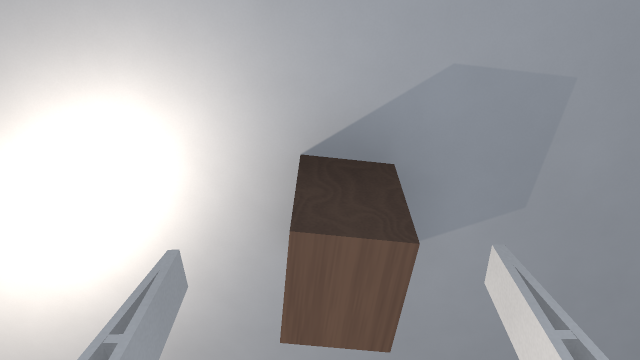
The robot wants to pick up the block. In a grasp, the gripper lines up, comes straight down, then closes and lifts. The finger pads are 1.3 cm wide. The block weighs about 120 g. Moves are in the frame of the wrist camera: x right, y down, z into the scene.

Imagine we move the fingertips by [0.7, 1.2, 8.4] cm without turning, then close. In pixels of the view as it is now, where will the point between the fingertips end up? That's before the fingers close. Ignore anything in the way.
[343, 254]

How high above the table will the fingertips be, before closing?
3.8 cm

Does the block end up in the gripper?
Yes.
